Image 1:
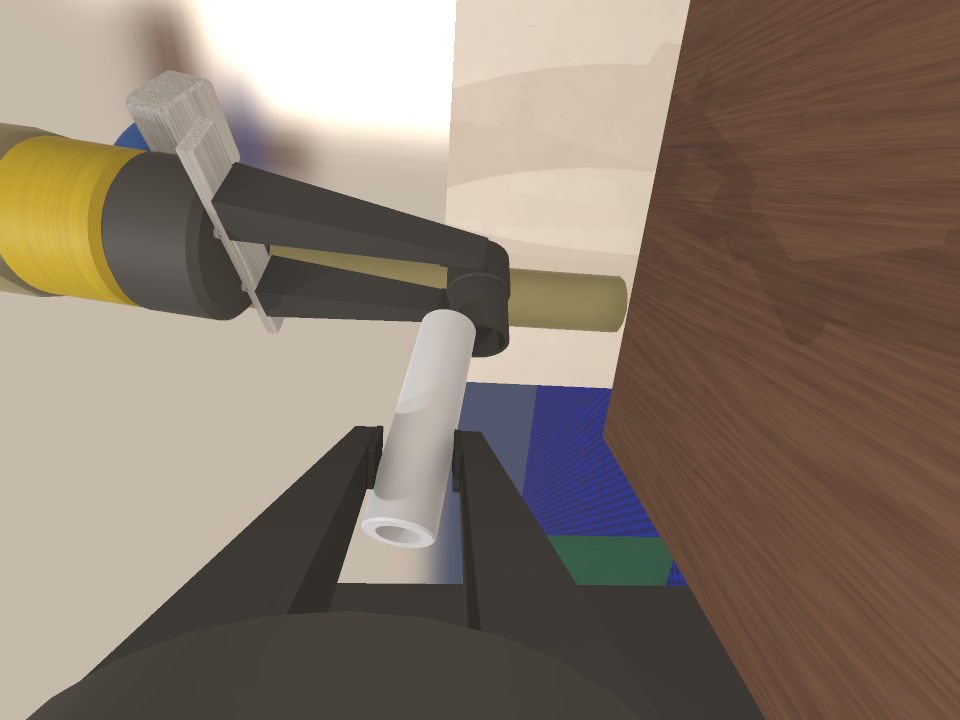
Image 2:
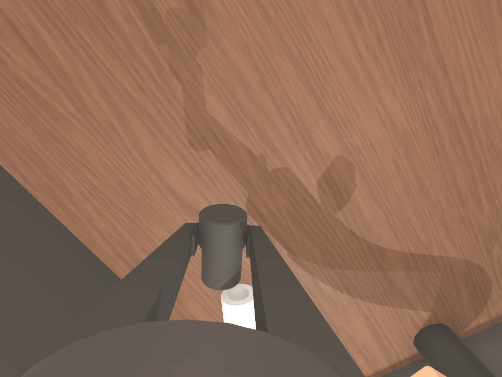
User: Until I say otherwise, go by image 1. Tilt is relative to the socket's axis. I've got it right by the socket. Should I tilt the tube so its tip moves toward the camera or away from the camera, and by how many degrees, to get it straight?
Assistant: Tip toward the camera, 9°

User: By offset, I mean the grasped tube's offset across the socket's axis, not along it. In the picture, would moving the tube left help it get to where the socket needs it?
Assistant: No

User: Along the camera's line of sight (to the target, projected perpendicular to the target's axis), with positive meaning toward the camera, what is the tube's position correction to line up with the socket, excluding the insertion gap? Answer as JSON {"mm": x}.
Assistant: {"mm": -12.3}

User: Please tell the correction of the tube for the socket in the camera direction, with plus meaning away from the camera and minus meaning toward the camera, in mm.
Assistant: +12.3 mm

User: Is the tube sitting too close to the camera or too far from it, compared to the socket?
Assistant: Too close

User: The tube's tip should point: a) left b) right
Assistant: a
